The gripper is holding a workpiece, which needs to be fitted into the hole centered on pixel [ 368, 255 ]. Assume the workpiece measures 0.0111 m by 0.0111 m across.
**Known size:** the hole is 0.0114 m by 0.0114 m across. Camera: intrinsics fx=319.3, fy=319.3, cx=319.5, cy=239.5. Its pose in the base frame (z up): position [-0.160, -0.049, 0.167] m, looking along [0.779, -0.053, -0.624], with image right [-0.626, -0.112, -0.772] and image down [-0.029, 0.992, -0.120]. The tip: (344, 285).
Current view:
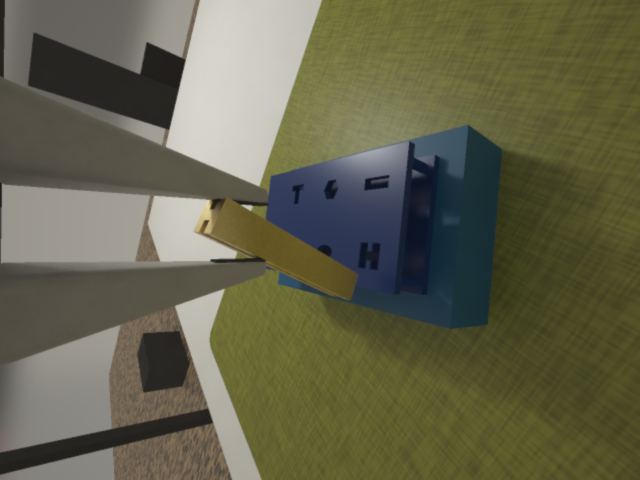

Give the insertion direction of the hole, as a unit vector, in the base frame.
[0.00, 0.00, -1.00]
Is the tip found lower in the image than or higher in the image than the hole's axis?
Lower
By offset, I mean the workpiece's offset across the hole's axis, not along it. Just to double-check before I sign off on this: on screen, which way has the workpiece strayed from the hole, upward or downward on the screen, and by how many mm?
Downward, 13 mm
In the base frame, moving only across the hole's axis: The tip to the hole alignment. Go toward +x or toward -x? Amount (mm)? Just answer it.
+x, 1 mm
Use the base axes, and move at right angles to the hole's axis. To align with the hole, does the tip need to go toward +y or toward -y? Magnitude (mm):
-y, 13 mm
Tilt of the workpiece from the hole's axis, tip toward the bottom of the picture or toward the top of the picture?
Down
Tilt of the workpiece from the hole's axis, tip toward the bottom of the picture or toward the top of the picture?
Down
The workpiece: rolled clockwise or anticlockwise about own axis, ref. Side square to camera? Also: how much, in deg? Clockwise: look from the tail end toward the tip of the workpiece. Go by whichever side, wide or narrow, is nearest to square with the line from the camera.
Anticlockwise, 12°
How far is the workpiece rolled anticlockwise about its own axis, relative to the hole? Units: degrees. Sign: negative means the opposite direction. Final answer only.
0
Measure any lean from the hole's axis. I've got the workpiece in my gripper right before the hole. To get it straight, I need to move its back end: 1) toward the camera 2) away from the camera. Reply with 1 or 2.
2
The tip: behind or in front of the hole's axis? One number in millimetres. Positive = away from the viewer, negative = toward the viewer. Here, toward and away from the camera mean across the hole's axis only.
-1
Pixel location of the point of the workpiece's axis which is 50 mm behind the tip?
(250, 236)
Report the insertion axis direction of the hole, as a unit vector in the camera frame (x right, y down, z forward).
[0.77, 0.12, 0.62]
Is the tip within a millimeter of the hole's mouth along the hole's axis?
No
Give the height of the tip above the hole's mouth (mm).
14 mm
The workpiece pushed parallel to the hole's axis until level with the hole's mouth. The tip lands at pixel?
(367, 286)
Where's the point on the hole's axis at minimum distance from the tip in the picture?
(345, 252)
